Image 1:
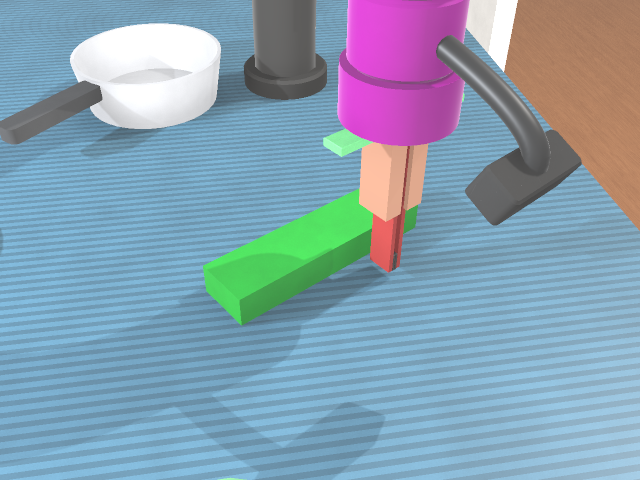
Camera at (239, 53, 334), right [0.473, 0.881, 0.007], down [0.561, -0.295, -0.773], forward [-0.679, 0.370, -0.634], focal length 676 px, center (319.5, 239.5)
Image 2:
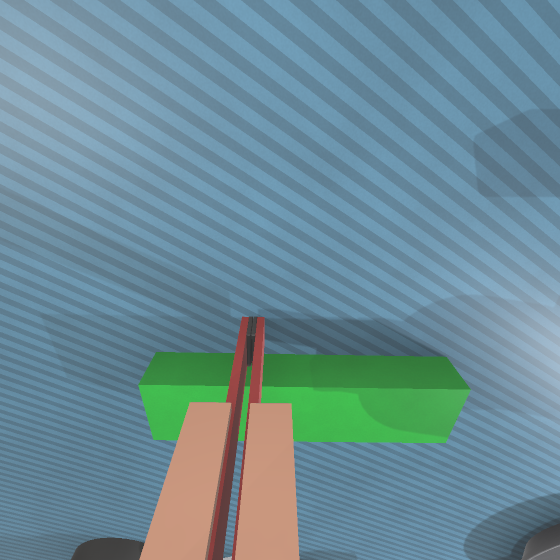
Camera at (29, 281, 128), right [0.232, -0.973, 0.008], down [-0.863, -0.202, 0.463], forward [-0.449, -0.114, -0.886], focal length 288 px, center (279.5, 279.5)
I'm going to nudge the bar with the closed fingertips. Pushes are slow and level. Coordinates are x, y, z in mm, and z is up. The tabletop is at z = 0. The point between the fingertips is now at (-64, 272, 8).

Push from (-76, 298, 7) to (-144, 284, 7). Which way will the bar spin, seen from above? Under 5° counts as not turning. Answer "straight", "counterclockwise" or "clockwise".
counterclockwise
